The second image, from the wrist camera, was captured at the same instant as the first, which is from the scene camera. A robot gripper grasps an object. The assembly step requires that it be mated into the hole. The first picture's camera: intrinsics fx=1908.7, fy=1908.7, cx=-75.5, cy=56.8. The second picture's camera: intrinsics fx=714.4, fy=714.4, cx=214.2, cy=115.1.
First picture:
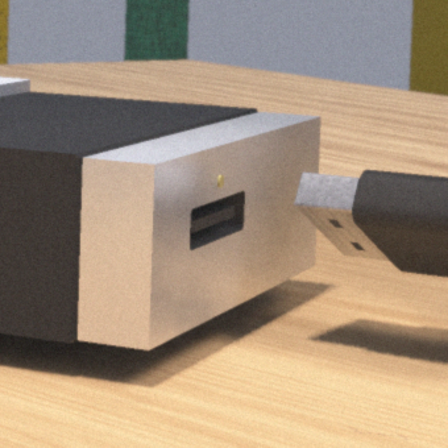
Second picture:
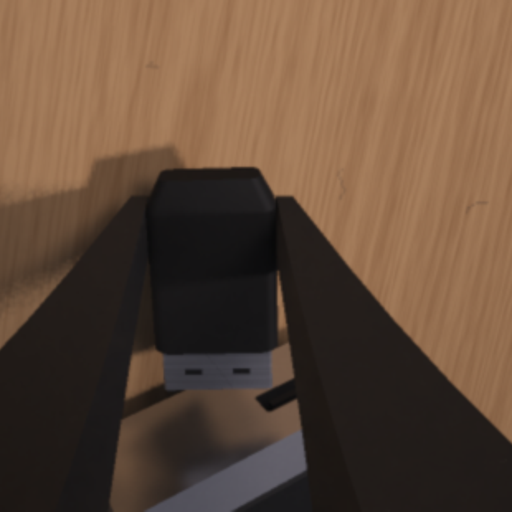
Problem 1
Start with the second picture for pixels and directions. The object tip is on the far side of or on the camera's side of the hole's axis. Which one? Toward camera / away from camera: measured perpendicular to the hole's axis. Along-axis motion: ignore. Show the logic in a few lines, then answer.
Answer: The second picture: tip at [218, 381], hole at [304, 383]
The first picture: tip at [323, 214], hole at [218, 219]
Let g be the gap along the axis, d the offset away from the second picture's camera, and s the offset to the right in the second picture
s ≈ -19.2 mm
In the second picture it looks 2.2 mm out along the axis: 0.77 g + 0.63 d + 0.04 s = 2.2
In the first picture it looks -2.6 mm across the axis (down is positive): 0.97 d - 0.26 s = -2.6
Solving: g = 10.3 mm, d = -7.8 mm
Answer: Camera's side

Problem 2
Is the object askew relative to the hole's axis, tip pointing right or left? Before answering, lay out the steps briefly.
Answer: Tip at [218, 381]
30 mm back along its center line: [213, 258]
If it were straight, that would be at [197, 262]
The difference has a component of 15.4 px right
At about 4.81 px/mm, that's 15.4 / 4.81 = 3.2 mm
Its rear end leans asin(3.2 / 30) = 6° that way, so its tip points left
Answer: Left

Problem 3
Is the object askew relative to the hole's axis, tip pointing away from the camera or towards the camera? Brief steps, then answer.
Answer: Tip at [218, 381]
30 mm back along its center line: [213, 258]
If it were straight, that would be at [197, 262]
The difference has a component of 2.9 px away from the camera
At about 2.43 px/mm, that's 2.9 / 2.43 = 1.2 mm
Its rear end leans asin(1.2 / 30) = 2° that way, so its tip points towards the camera
Answer: Towards

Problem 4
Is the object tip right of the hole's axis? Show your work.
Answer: Tip at [218, 381], hole at [304, 383]
Gap along the axis ≈ 10.3 mm
Pushed straight in, it lands at [225, 419]
Its miss has a component of 83.7 px left
Scale that way ≈ 4.35 px/mm
Offset = 83.7 / 4.35 = 19.2 mm
Answer: No

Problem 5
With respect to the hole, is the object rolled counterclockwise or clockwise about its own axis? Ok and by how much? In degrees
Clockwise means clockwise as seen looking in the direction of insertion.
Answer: 28° clockwise
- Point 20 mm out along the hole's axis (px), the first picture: [344, 233]
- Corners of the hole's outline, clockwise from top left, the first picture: [190, 209], [245, 189], [243, 229], [189, 251]
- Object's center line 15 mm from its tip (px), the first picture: [412, 224]
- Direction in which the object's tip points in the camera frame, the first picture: [-0.81, -0.06, 0.58]
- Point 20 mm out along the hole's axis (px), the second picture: [295, 311]
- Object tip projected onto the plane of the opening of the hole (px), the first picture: [262, 208]
